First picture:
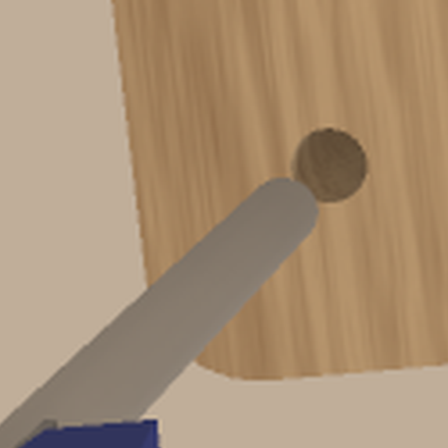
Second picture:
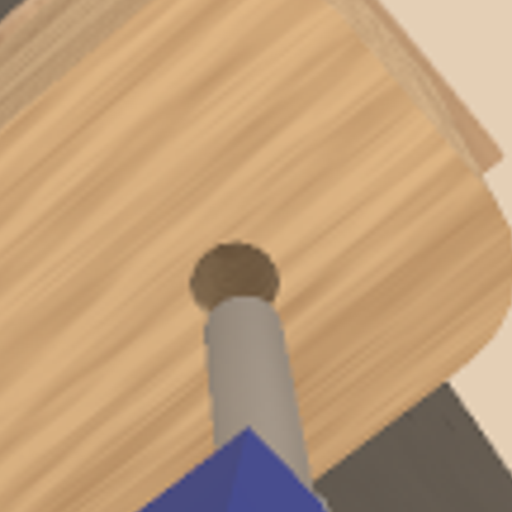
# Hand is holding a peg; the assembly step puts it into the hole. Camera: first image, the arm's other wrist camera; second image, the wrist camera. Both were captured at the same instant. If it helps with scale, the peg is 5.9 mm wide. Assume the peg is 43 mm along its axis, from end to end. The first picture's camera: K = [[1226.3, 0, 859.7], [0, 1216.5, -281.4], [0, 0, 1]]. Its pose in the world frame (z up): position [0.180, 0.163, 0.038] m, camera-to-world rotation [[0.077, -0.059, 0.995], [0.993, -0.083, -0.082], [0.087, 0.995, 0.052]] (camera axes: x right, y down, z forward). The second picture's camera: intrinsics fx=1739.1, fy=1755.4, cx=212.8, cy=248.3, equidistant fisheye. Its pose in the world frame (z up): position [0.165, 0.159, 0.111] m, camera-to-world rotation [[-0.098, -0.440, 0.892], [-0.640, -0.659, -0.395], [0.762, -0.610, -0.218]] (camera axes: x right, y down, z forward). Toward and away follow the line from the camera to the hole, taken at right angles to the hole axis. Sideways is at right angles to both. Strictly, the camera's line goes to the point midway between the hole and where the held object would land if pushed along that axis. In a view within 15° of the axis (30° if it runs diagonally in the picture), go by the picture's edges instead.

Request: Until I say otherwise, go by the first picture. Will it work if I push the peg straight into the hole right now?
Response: Yes. It's lined up and straight, so push it straight in.
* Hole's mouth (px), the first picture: x=329, y=165
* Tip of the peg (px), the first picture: x=283, y=211
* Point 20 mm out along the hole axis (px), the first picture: x=217, y=275
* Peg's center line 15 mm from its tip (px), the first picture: x=188, y=305
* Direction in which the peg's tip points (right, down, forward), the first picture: [-0.01, -0.06, 1.00]
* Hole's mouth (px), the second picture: x=234, y=283
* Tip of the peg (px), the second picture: x=243, y=332
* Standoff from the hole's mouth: 8.9 mm
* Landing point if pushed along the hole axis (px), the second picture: x=237, y=283
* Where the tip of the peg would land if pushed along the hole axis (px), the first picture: x=328, y=167
